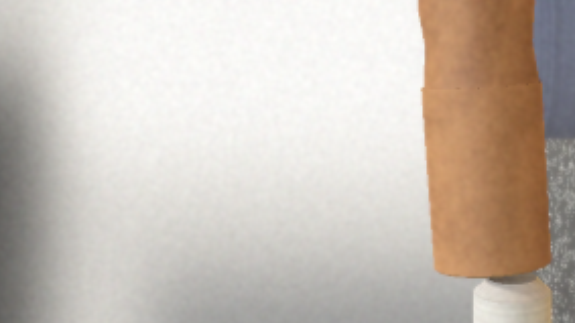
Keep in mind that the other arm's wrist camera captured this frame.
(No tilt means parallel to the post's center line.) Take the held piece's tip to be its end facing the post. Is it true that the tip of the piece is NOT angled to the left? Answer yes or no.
yes

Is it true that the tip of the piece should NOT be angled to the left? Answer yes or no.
no

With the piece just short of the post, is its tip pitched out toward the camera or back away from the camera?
Out toward the camera

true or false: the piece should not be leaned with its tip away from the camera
false

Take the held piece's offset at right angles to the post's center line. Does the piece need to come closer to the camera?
No.

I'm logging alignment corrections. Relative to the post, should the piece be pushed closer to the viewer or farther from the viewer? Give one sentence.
It should be pushed farther from the viewer.

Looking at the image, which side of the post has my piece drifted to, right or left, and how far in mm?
Left, 2.6 mm

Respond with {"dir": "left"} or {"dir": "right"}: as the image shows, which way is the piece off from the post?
{"dir": "left"}
